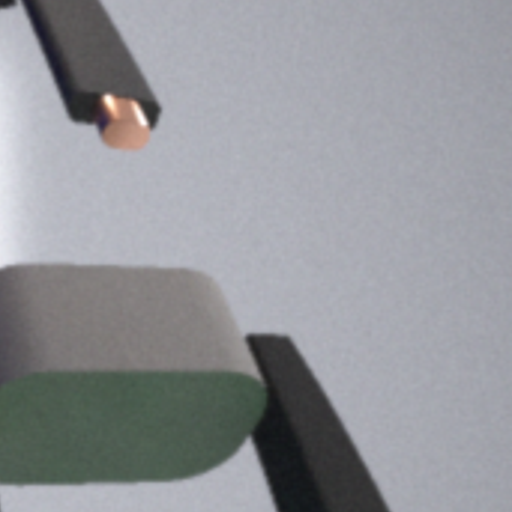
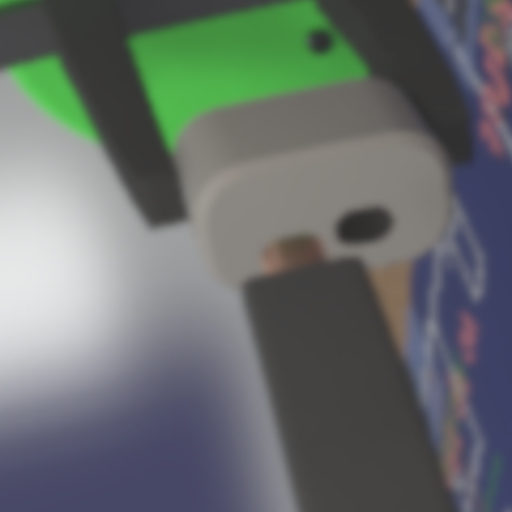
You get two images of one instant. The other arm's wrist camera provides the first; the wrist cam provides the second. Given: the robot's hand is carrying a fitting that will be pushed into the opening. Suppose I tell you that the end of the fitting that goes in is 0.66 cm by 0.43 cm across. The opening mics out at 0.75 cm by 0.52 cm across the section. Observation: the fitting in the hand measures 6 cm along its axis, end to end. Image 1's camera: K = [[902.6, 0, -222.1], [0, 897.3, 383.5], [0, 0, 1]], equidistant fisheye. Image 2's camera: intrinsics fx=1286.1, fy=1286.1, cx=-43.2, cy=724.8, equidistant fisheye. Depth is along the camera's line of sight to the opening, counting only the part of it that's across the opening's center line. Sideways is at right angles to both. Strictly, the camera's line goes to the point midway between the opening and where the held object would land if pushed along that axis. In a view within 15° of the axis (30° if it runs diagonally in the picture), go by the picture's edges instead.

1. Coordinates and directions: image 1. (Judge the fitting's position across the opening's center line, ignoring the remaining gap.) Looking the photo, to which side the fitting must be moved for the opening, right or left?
Left
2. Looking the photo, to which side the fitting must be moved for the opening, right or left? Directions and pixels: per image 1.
Left
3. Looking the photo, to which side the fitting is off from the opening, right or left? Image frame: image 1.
Right
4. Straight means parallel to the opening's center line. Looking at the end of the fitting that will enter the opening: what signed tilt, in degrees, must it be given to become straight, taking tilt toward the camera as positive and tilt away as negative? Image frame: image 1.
-2°
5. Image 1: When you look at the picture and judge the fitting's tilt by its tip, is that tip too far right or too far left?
The tip is too far left.
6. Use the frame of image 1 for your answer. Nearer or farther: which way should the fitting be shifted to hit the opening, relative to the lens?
Farther
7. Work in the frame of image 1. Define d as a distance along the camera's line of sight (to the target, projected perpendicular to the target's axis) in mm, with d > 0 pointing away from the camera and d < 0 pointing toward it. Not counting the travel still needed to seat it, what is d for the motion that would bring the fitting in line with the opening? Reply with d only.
5
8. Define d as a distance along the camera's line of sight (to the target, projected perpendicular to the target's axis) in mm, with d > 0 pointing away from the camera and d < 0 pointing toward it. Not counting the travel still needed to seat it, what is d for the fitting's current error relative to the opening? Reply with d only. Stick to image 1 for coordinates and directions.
-5
